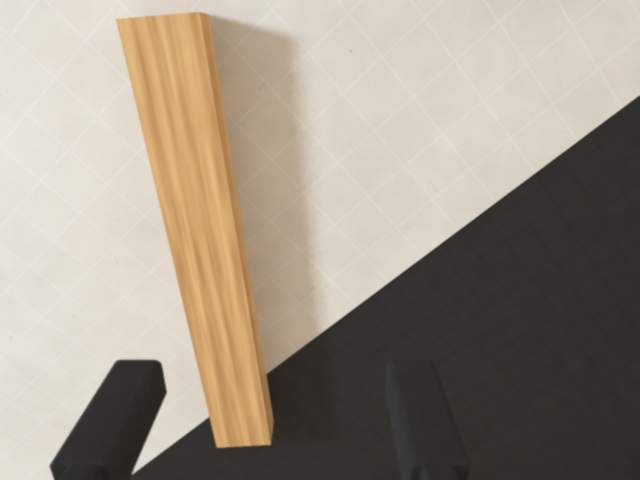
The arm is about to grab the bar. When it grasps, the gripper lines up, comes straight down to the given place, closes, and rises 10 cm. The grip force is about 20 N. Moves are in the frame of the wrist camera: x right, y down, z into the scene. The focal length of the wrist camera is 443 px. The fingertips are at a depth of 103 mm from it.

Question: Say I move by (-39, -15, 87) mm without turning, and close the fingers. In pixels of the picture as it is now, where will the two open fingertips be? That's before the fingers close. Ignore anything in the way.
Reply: (144, 278) and (263, 278)

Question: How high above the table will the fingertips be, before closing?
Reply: 14 mm

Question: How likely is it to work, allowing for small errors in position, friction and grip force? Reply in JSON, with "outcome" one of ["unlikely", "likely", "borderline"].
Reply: {"outcome": "borderline"}
